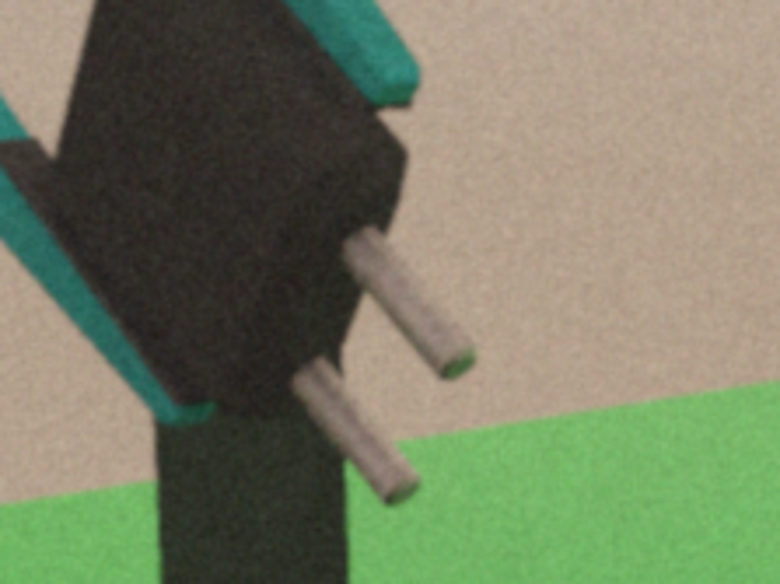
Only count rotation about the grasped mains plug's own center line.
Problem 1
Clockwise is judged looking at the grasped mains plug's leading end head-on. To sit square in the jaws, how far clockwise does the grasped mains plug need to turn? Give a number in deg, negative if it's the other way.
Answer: 17
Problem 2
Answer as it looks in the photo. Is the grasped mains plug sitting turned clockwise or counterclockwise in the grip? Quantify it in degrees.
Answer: Counterclockwise, 17°
